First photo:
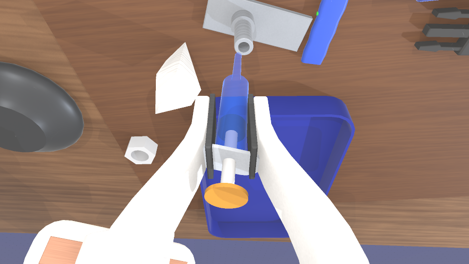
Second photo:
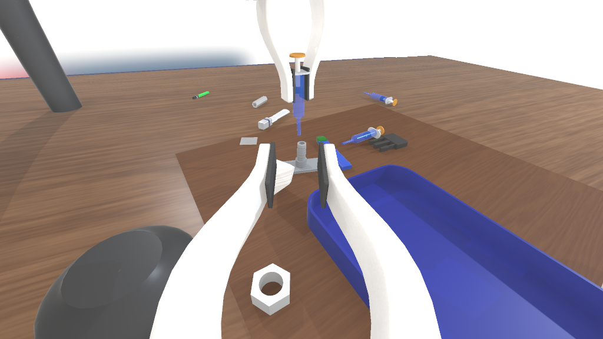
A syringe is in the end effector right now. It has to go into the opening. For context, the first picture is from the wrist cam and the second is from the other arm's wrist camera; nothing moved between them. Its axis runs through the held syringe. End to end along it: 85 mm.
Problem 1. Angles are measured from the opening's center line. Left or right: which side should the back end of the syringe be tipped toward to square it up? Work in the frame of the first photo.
Right
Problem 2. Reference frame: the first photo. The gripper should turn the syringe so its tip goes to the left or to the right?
So the tip goes to the left.
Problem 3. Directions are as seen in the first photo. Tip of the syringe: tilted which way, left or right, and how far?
4° to the right
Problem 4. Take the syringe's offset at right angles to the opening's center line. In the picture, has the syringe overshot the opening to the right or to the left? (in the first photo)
It has overshot to the left.
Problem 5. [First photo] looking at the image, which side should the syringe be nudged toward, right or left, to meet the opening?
right
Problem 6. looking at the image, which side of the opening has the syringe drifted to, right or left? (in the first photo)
left
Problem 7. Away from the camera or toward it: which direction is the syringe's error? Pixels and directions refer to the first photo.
Toward the camera.
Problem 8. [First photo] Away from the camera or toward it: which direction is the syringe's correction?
Away from the camera.
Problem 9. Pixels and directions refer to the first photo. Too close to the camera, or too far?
Too close.
